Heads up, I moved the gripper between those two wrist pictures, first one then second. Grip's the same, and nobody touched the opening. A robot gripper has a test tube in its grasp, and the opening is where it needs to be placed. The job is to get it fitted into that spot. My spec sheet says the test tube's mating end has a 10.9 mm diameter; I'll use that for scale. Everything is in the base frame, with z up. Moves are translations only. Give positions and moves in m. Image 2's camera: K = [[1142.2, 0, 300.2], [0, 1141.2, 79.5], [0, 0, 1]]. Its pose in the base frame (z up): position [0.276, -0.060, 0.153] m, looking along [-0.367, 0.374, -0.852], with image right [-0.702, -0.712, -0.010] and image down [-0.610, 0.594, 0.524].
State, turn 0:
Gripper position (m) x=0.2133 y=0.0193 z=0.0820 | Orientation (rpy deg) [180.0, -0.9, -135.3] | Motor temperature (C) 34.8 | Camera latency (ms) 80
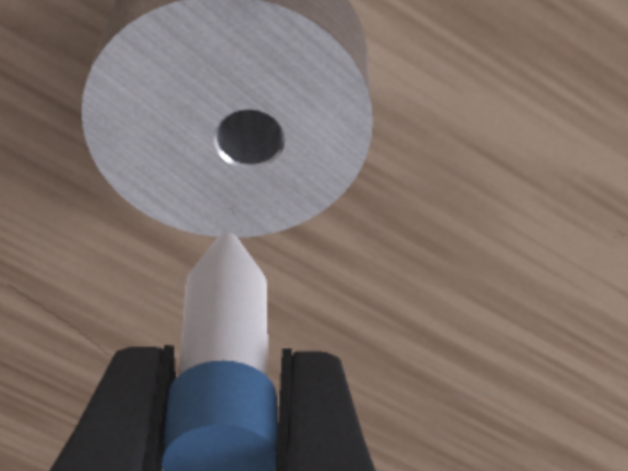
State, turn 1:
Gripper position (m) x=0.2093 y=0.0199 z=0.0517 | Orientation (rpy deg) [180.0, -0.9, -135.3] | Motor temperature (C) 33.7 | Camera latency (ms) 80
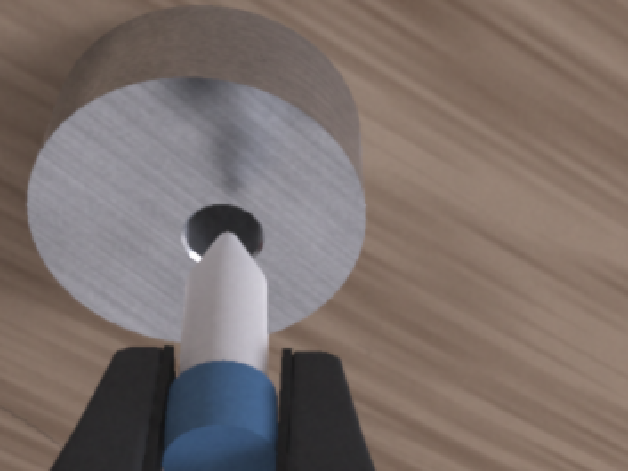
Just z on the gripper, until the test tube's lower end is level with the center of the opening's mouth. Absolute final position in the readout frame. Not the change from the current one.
x=0.2093 y=0.0199 z=0.0453

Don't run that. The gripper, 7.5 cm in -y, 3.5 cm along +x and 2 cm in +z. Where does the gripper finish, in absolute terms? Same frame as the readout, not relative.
x=0.2443 y=-0.0551 z=0.0717
